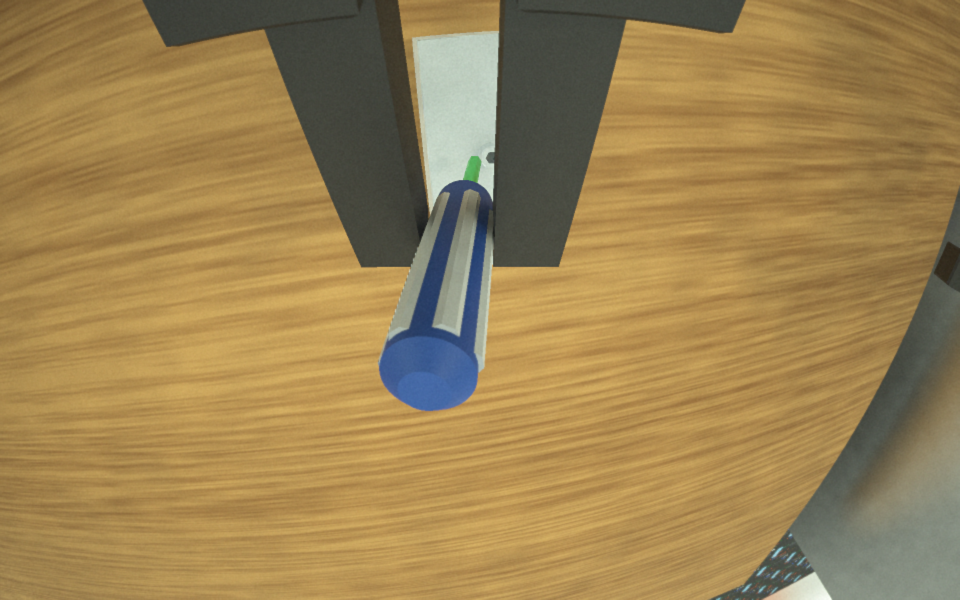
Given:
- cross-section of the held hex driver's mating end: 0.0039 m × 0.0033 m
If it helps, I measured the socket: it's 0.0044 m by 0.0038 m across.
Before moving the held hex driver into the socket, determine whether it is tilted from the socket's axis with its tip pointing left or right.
right
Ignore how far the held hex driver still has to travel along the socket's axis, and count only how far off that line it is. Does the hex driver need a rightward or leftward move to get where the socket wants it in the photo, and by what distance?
Rightward, 8 mm
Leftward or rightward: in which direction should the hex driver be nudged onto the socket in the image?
Rightward
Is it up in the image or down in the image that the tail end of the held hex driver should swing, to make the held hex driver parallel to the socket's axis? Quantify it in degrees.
up, 0.9°
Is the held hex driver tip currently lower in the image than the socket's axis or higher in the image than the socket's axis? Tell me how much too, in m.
higher, 0.003 m
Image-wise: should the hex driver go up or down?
Down
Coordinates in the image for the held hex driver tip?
(474, 161)
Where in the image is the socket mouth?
(492, 157)
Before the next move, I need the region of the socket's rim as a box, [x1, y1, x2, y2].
[485, 151, 498, 163]
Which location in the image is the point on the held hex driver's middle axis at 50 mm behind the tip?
(457, 237)
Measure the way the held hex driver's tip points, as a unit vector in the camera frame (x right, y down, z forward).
[0.06, -0.55, 0.83]
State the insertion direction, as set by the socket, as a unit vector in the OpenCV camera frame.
[-0.19, -0.53, 0.83]
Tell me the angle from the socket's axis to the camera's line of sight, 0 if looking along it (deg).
20.1°
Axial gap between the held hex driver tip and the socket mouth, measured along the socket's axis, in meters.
0.012 m
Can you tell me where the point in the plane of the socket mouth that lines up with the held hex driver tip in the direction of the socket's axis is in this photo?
(468, 150)
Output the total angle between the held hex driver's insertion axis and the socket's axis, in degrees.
14.2°
